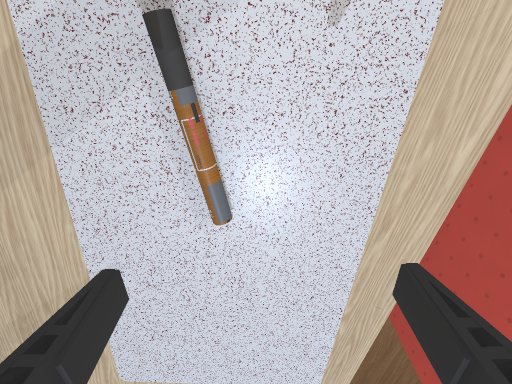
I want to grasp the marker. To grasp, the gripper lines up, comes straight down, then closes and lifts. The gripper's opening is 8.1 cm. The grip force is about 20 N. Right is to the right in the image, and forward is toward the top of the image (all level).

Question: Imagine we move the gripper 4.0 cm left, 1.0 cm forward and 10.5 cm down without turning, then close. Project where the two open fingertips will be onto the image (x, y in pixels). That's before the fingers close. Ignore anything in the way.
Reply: (128, 144) and (258, 141)

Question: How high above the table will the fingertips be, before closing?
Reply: 2.3 cm

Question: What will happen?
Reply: The fingers miss it, and close on air.
